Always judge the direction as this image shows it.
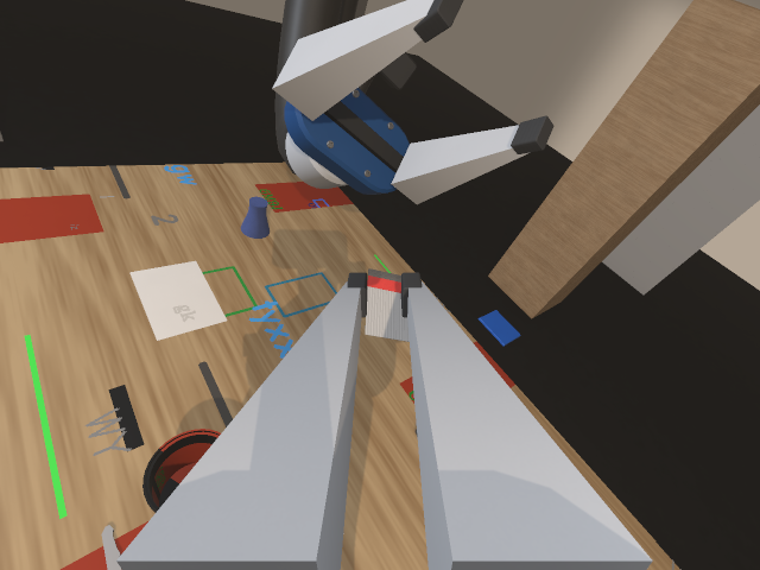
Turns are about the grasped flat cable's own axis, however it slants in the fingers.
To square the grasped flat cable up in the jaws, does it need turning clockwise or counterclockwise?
counterclockwise

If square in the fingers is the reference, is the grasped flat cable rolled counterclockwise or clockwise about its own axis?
clockwise
